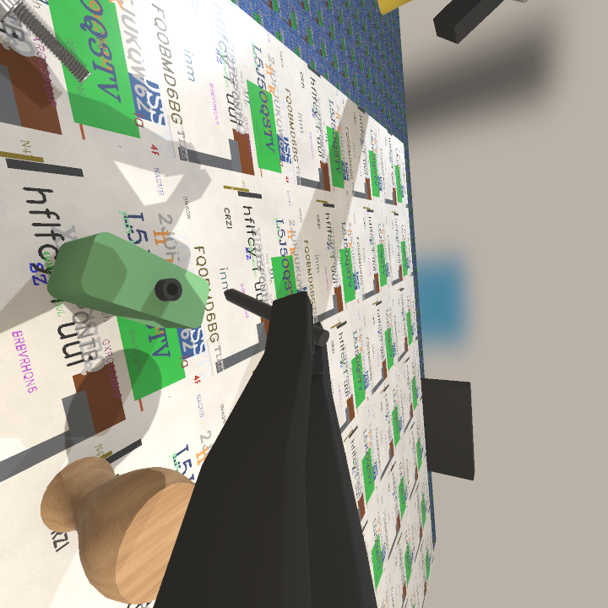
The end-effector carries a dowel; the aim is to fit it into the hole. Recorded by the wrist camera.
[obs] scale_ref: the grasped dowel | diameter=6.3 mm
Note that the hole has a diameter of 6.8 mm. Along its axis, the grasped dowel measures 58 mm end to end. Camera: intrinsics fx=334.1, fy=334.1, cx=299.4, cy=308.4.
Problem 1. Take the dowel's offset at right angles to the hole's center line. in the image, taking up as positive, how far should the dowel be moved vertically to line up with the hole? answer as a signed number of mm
+3.5 mm
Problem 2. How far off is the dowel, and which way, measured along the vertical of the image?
3.5 mm toward the bottom
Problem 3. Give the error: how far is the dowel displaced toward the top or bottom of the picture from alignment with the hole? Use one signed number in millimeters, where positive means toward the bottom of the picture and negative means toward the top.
+3.5 mm
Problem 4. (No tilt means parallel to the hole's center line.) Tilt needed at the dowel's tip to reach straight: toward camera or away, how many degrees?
Toward, 8°
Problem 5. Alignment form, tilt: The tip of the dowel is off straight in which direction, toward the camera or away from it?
The tip is off straight by 8° away from the camera.
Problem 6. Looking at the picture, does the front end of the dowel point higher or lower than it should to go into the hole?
higher
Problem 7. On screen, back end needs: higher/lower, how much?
Higher, 19°
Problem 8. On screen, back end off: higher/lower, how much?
Lower, 19°
